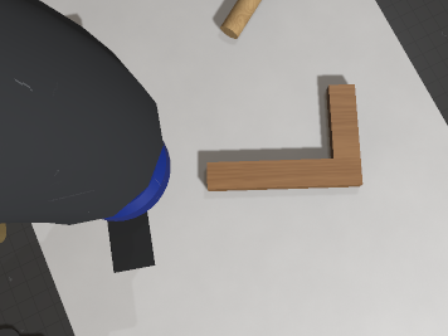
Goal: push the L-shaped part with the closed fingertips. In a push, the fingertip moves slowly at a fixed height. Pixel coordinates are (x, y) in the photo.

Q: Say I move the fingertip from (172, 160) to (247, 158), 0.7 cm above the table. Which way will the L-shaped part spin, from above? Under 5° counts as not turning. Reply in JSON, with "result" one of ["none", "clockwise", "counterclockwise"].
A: {"result": "none"}
